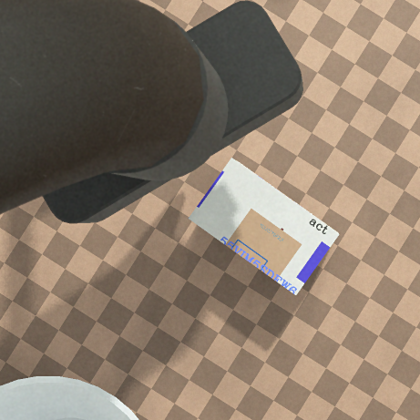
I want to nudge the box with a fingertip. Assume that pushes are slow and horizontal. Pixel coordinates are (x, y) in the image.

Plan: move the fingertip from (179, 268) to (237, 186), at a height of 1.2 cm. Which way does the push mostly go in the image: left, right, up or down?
up

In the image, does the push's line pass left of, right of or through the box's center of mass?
Left of it

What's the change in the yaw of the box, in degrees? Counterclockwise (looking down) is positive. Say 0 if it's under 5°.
-45
